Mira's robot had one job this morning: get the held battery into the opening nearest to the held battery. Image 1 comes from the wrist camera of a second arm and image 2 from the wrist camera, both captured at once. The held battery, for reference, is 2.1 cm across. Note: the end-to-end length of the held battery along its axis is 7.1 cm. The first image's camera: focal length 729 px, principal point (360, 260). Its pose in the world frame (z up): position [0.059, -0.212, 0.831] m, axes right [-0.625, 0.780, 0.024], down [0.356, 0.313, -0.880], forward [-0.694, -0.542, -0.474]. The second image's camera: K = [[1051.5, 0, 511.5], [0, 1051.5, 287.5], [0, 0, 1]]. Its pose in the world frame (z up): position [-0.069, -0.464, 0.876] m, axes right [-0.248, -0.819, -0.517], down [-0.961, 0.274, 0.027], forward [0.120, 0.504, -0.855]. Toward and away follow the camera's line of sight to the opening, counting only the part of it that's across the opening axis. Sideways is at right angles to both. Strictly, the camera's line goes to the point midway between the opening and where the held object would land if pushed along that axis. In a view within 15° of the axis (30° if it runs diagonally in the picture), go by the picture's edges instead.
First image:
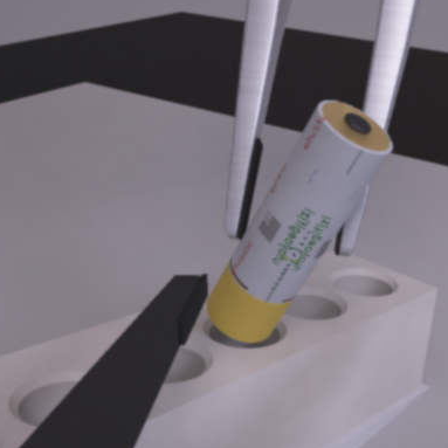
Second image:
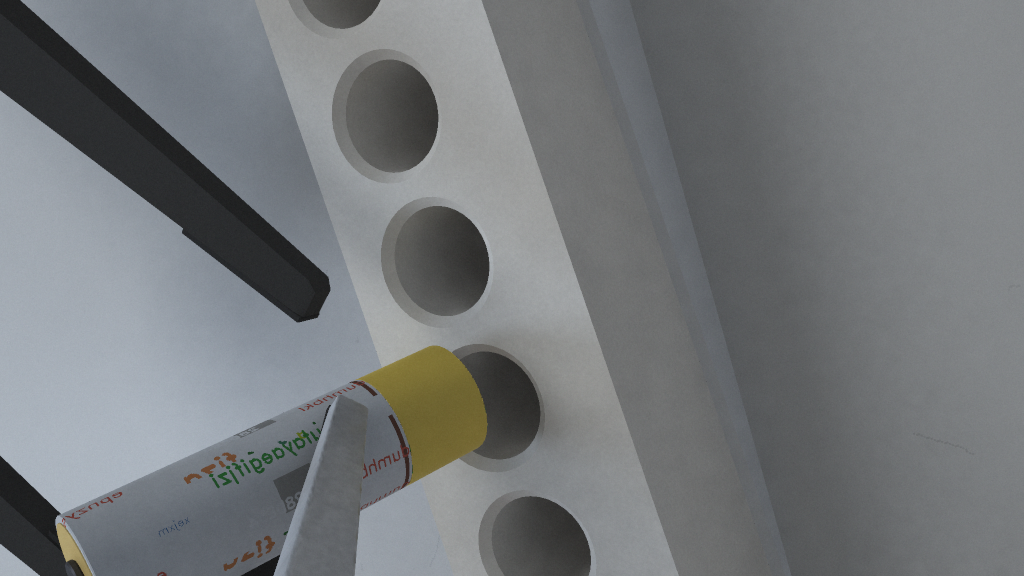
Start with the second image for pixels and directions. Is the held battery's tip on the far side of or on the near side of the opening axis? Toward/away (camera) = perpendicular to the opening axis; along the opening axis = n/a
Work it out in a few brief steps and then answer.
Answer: The second image: tip at (453, 396), opening at (485, 408)
The first image: tip at (239, 315), opening at (245, 328)
Let g be the gap along the axis, d the offset away from the second image's camera, and s the offset downward in the second image
s ≈ -4.8 mm
In the second image it looks 4.2 mm out along the axis: 0.56 g + 0.83 d + 0.02 s = 4.2
In the first image it looks 3.5 mm out along the axis: 0.89 g - 0.26 d + 0.38 s = 3.5
Solving: g = 6.3 mm, d = 1.0 mm
Answer: Far side

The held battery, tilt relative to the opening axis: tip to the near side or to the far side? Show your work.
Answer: If it were straight, the held battery would be seen about 36° from end-on
It's seen about 62° from end-on
Its rear end leans 62 - 36 = 26° to the far side, so its tip points to the near side
Answer: Near side

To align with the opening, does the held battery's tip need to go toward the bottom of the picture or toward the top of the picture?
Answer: Down
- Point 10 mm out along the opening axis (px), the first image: (247, 298)
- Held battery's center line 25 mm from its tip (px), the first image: (276, 255)
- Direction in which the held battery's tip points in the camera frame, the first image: [-0.49, 0.70, 0.51]
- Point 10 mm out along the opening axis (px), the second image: (458, 423)
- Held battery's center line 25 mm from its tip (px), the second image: (339, 453)
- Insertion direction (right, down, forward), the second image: [0.47, -0.18, 0.86]
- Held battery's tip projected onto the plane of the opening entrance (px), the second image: (470, 388)
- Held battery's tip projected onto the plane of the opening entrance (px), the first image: (238, 334)

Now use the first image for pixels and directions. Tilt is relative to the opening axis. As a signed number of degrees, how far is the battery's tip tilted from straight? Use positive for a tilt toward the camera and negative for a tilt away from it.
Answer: -17°

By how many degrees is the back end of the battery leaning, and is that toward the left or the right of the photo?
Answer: 21°, toward the right.

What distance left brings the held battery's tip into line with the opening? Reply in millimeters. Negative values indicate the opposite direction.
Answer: -1.9
